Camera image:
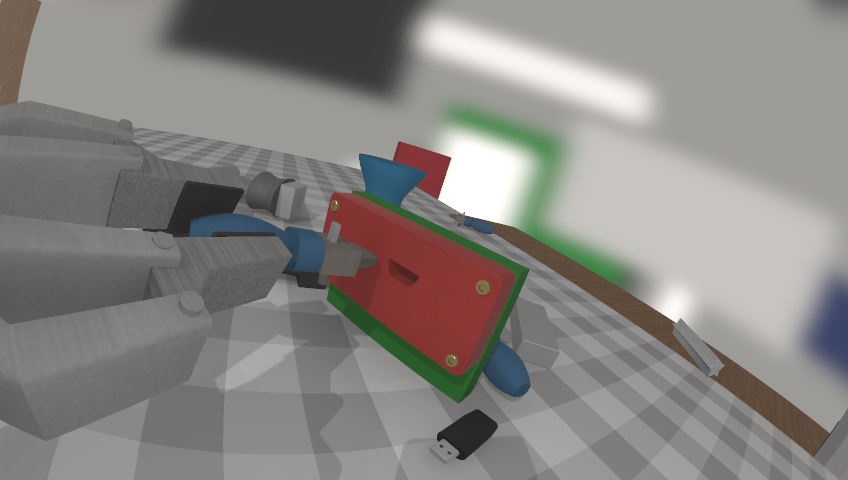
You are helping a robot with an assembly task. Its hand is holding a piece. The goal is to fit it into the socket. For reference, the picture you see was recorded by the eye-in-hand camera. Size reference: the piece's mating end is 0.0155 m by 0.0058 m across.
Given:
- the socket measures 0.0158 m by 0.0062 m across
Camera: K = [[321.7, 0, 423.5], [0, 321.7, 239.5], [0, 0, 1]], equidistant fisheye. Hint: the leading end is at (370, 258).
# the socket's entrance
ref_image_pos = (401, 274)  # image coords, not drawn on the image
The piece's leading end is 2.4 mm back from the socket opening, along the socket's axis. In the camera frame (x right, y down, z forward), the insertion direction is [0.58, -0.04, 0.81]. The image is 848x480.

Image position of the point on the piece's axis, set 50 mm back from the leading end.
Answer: (245, 241)
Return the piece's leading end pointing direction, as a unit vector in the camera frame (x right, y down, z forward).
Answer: [0.70, 0.13, 0.71]
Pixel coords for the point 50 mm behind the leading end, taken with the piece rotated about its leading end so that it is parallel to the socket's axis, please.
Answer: (252, 270)
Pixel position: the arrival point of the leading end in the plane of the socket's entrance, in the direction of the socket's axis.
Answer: (375, 257)
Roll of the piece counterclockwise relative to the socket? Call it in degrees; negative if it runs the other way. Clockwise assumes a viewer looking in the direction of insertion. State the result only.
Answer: 3
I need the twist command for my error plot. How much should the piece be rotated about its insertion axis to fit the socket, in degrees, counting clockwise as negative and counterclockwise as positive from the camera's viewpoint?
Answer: -3°
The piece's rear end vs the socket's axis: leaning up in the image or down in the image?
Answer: Up
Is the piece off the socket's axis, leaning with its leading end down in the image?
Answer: Yes
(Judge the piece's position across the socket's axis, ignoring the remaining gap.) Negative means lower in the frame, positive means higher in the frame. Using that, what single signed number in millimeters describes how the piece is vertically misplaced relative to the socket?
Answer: +7.9 mm
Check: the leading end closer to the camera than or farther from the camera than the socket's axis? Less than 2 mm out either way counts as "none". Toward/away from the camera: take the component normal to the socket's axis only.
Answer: Farther
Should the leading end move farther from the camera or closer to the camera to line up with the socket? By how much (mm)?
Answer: Closer, 12.4 mm
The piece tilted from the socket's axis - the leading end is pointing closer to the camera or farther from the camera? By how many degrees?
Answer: Closer, 7 degrees
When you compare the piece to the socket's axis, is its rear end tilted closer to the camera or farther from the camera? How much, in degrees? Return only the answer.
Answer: Farther, 7 degrees
